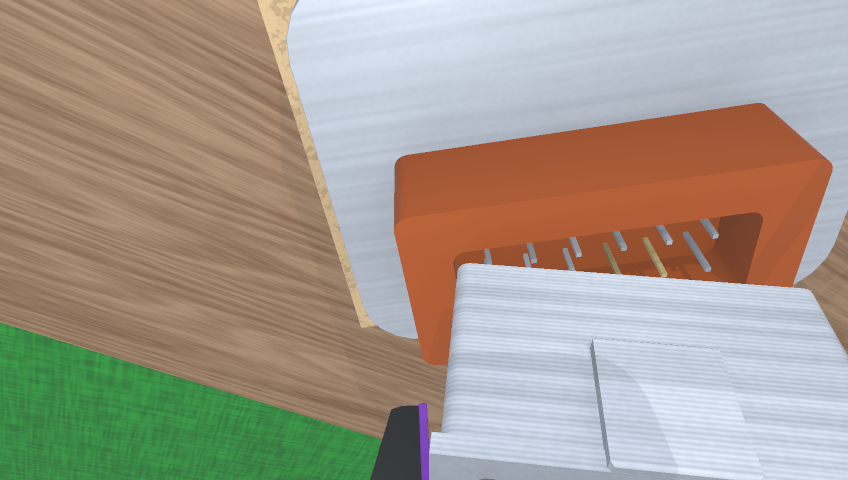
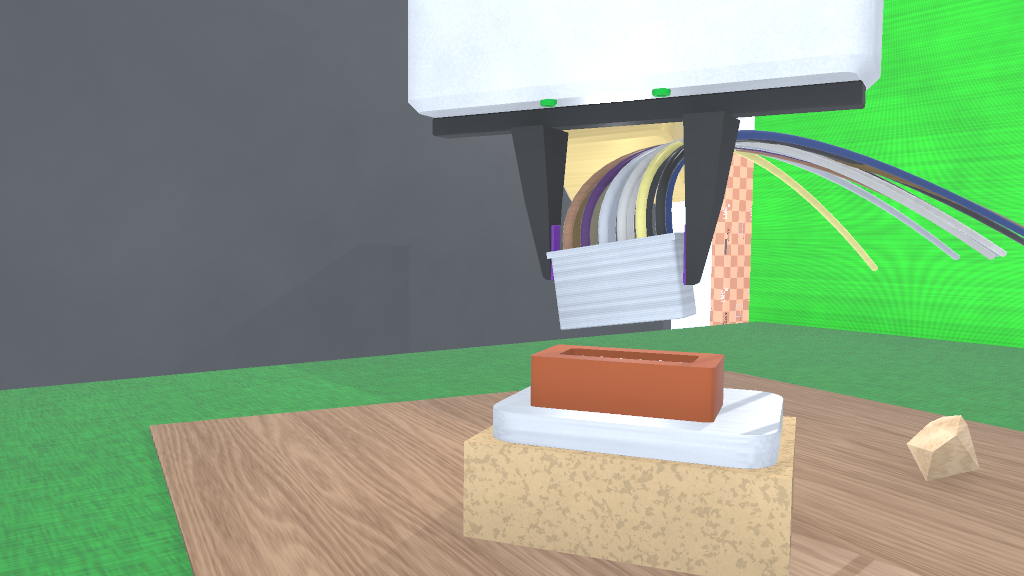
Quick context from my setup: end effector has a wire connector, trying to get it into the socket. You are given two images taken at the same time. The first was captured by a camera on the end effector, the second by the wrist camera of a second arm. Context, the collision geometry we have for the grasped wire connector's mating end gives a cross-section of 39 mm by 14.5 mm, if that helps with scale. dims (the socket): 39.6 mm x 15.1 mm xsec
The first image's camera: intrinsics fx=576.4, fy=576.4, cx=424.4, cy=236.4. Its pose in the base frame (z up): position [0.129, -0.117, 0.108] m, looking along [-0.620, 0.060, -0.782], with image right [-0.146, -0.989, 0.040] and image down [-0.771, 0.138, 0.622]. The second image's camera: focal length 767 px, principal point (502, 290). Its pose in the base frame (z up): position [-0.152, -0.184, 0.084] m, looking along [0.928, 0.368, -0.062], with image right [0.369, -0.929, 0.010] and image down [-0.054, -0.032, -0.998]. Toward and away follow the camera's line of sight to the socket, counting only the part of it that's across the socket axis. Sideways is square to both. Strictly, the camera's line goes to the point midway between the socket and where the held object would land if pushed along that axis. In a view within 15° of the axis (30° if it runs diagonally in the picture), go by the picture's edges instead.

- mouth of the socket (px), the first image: (603, 275)
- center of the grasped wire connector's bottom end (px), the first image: (618, 317)
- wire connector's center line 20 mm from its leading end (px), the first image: (649, 477)
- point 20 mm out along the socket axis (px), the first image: (655, 400)
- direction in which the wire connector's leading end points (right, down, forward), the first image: [0.11, -0.64, 0.76]
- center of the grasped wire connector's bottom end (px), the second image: (627, 322)
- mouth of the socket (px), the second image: (628, 355)
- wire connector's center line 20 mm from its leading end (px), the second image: (618, 256)
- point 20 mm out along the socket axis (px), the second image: (629, 288)
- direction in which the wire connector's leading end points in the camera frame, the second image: [0.13, 0.99, 0.00]
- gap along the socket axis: 10 mm
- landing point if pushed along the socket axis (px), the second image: (626, 353)
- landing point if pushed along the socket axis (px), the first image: (596, 264)
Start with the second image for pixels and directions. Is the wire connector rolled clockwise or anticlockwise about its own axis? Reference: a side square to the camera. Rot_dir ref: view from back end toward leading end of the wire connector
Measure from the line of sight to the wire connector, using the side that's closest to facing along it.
clockwise
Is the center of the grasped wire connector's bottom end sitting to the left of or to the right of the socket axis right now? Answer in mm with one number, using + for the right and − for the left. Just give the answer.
-1
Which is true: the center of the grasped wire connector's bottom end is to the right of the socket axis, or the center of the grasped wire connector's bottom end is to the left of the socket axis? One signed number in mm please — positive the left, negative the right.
1
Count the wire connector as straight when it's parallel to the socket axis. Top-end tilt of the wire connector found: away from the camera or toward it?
The top end is tilted 1.9° away from the camera.
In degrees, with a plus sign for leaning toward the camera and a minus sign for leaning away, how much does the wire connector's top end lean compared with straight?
-1.9°
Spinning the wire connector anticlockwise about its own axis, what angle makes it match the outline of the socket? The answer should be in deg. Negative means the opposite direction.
8.5
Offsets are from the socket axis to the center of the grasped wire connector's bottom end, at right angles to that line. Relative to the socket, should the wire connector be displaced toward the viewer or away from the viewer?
Toward the viewer
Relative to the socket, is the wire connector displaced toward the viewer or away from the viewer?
Away from the viewer
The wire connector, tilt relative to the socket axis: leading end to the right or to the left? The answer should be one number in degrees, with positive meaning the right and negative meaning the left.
8.6
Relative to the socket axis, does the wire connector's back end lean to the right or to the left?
left
